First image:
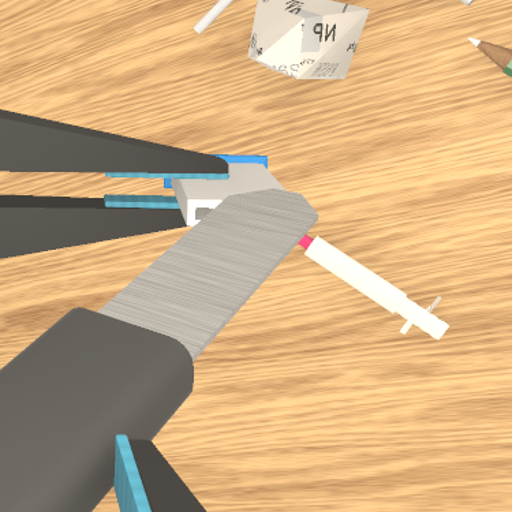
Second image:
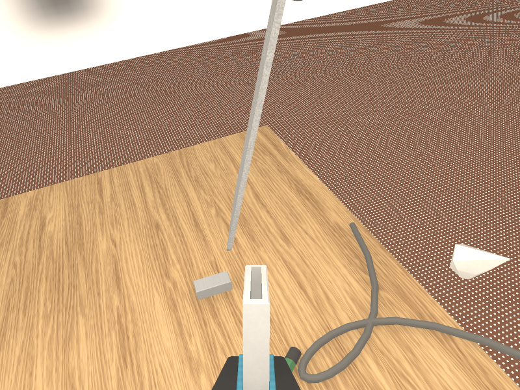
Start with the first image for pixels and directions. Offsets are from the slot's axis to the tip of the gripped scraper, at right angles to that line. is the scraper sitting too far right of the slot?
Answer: yes

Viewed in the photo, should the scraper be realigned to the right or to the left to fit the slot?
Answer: Left

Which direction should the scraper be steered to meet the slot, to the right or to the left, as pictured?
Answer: It should be steered to the left.

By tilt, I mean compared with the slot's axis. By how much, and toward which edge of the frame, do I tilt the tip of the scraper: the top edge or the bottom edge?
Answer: 10° toward the bottom edge

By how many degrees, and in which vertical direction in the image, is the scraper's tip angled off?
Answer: 10° up

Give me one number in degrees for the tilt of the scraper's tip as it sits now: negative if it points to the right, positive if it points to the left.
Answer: -31°

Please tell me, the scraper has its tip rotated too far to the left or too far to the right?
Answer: Too far to the right.

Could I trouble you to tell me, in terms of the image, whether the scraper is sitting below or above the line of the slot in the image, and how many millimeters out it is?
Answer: Above, 7 mm
